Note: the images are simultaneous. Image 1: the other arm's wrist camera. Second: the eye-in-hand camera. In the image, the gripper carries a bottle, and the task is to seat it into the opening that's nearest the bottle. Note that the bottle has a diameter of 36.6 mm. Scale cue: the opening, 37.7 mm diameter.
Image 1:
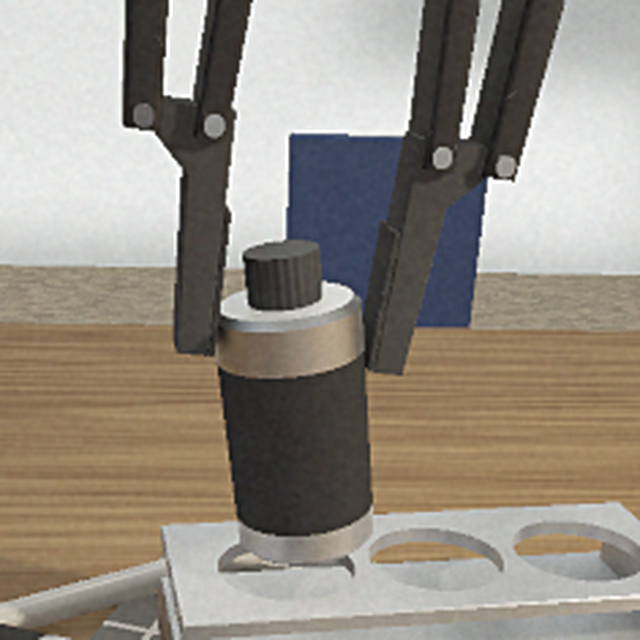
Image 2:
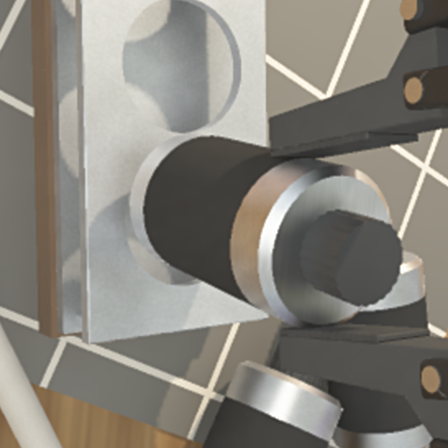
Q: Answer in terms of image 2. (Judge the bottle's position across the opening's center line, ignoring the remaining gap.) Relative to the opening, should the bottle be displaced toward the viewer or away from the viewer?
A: Away from the viewer
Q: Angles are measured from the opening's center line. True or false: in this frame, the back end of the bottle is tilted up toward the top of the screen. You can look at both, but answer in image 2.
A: False
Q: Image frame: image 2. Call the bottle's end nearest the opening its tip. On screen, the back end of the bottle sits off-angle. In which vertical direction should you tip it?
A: Up
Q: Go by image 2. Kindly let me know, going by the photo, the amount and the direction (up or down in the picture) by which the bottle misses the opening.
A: Up, 5.5 mm
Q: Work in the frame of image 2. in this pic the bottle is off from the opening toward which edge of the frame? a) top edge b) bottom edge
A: a
